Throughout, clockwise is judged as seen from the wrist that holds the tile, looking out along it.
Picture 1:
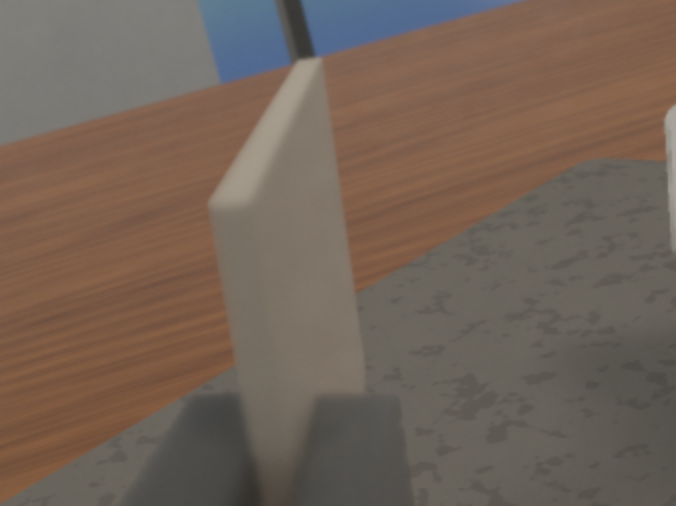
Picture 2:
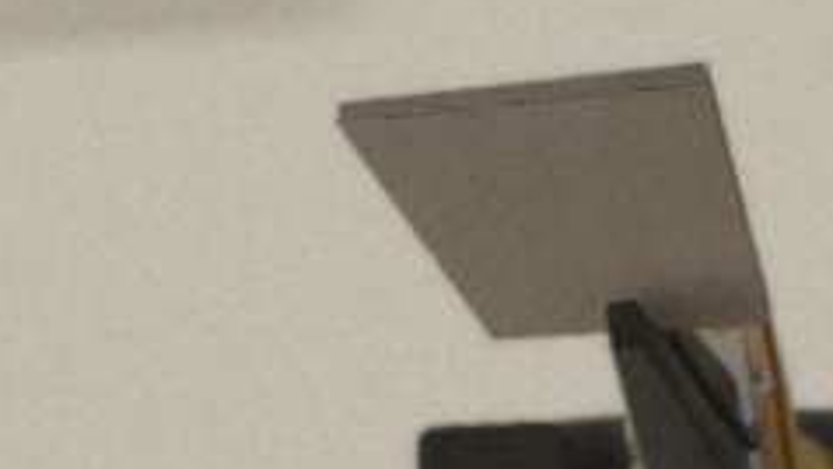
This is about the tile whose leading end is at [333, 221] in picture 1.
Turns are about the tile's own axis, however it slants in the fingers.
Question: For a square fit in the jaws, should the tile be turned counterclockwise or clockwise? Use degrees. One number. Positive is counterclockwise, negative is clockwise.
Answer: -7
